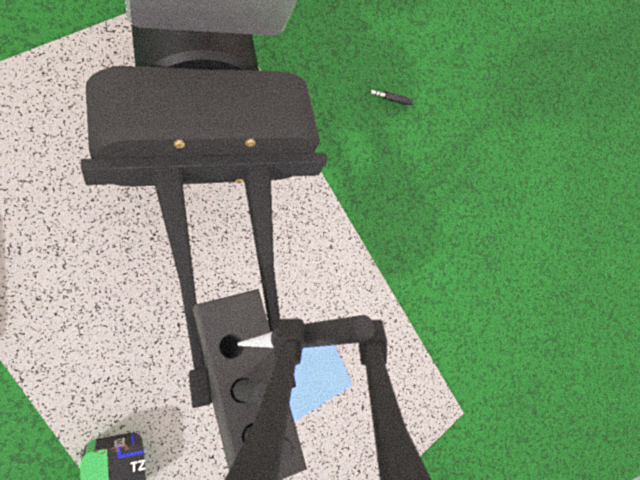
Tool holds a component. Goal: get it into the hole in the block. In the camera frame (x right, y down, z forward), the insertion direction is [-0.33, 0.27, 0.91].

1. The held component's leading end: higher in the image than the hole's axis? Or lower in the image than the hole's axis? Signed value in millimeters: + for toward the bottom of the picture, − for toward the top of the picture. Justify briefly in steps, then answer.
Tip at (239,343), hole at (231,346)
Gap along the axis ≈ 10.5 mm
Pushed straight in, it lands at (235,345)
Its miss has a component of 0.8 px toward the top of the picture
Scale that way ≈ 2.43 px/mm
Offset = 0.8 / 2.43 = 0.3 mm
Final answer: -0.3

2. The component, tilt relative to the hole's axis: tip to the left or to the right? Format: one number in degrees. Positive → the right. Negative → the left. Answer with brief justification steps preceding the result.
Tip at (239,343)
50 mm back along its center line: (316,334)
If it were straight, that would be at (266,333)
The difference has a component of 52.5 px to the right
At about 3.01 px/mm, that's 52.5 / 3.01 = 17.4 mm
Its tail end leans asin(17.4 / 50) = 20° that way, so its tip points to the left
Final answer: -20

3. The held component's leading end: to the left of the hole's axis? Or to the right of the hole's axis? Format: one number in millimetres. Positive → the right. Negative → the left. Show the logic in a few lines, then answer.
Tip at (239,343), hole at (231,346)
Gap along the axis ≈ 10.5 mm
Pushed straight in, it lands at (235,345)
Its miss has a component of 3.5 px to the right
Scale that way ≈ 2.38 px/mm
Offset = 3.5 / 2.38 = 1.5 mm
Final answer: +1.5
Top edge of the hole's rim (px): (232,333)
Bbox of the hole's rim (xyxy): [219, 333, 243, 359]
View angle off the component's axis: 30°
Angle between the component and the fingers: 49°
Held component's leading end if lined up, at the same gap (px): (235,344)
